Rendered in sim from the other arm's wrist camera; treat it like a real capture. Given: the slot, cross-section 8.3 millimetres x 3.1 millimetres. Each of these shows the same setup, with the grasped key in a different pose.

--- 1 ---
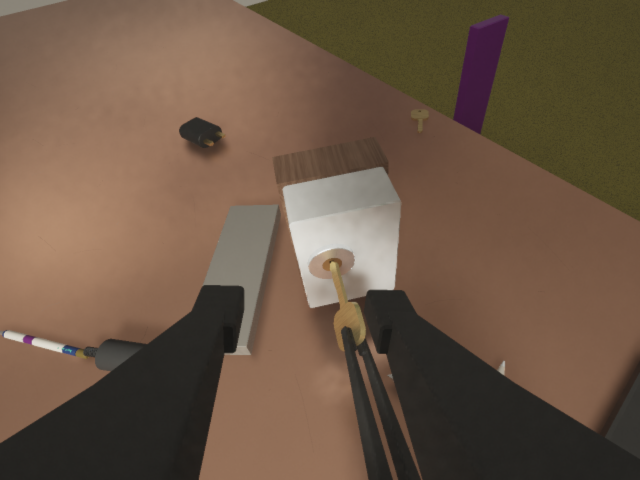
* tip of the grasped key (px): (332, 262)
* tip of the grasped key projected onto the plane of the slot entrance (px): (332, 260)
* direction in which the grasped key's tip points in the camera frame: [-0.20, -0.79, 0.57]
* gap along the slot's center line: 1.8 mm

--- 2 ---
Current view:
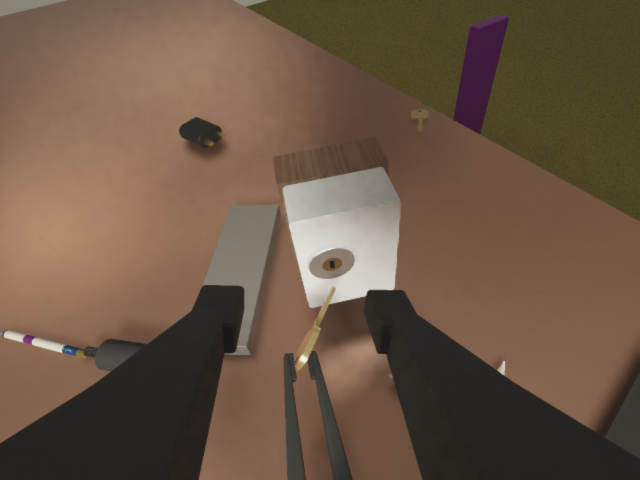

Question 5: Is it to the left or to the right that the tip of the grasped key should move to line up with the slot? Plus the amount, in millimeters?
2.7 mm right
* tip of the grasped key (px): (333, 286)
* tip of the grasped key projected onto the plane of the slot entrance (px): (328, 265)
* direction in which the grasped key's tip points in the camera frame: [0.37, -0.70, 0.62]
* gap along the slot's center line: 17.7 mm

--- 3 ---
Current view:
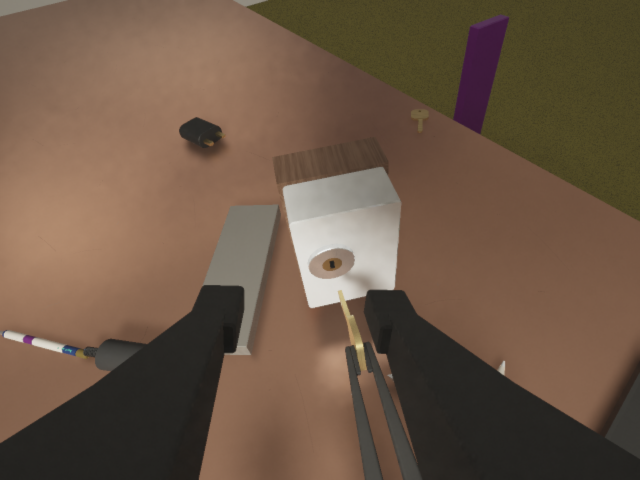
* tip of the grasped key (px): (339, 292)
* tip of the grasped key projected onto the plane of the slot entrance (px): (333, 268)
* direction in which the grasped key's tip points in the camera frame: [-0.16, -0.49, 0.86]
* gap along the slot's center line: 19.4 mm

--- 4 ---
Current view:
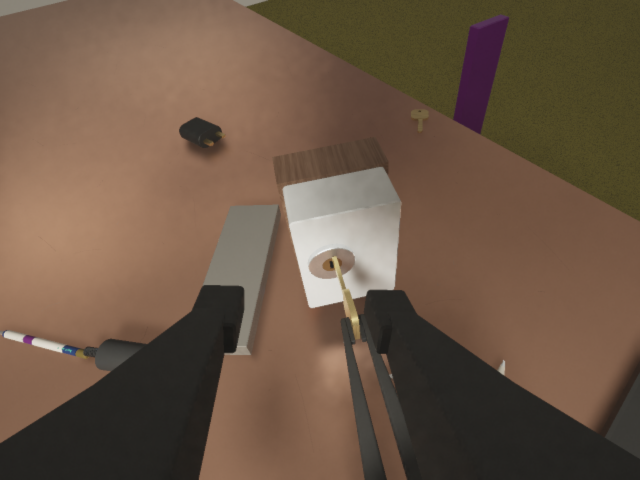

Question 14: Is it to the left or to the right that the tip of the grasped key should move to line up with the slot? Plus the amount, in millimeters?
2.3 mm left
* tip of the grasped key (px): (333, 257)
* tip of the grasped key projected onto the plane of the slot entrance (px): (333, 257)
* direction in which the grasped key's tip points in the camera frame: [-0.20, -0.68, 0.70]
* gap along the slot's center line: 0.2 mm

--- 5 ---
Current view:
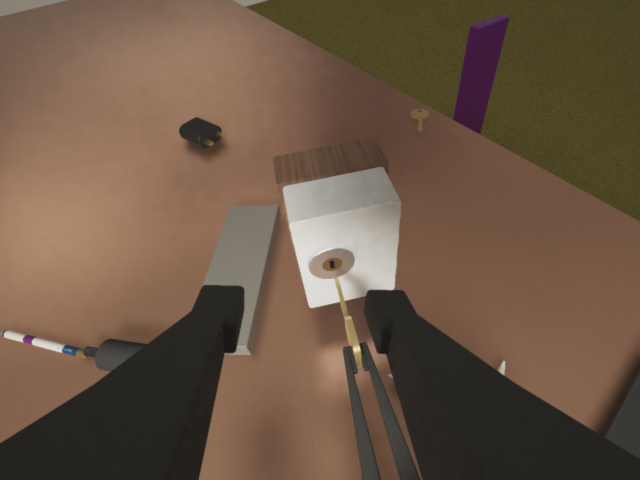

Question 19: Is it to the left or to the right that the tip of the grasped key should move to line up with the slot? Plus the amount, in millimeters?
0.0 mm
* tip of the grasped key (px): (336, 278)
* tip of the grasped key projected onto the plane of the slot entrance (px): (332, 264)
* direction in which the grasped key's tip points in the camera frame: [-0.19, -0.72, 0.66]
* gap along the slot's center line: 11.9 mm

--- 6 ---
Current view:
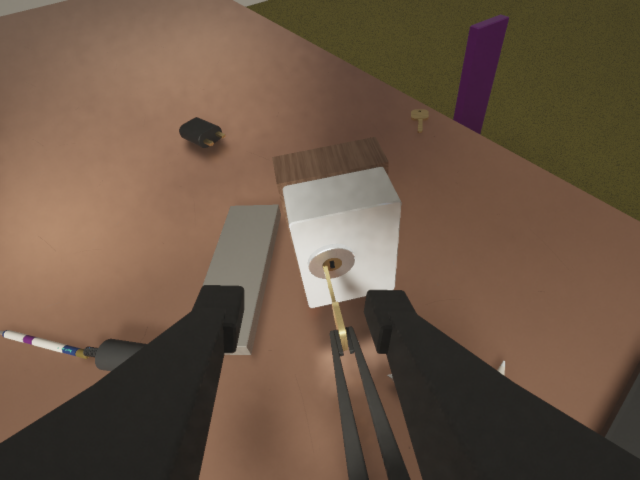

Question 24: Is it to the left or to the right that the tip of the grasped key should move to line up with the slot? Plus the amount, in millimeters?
5.0 mm right
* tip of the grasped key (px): (325, 266)
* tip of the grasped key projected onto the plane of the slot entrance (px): (324, 266)
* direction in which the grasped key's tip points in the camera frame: [-0.19, -0.72, 0.66]
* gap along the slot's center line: 0.5 mm

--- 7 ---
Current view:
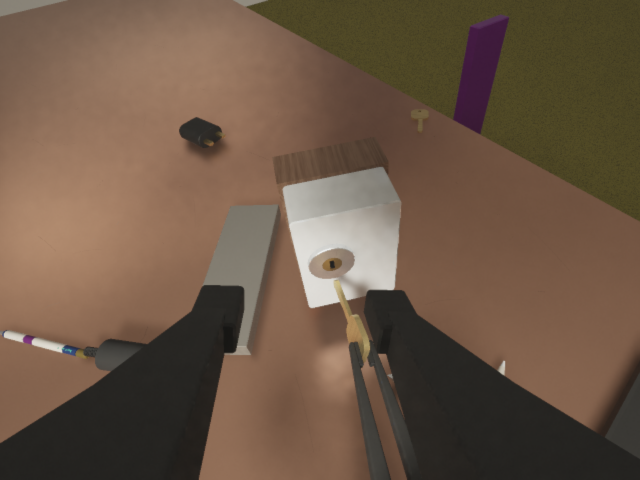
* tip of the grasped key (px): (335, 280)
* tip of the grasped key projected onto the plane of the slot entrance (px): (333, 274)
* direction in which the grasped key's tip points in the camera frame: [-0.28, -0.70, 0.66]
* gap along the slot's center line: 5.4 mm
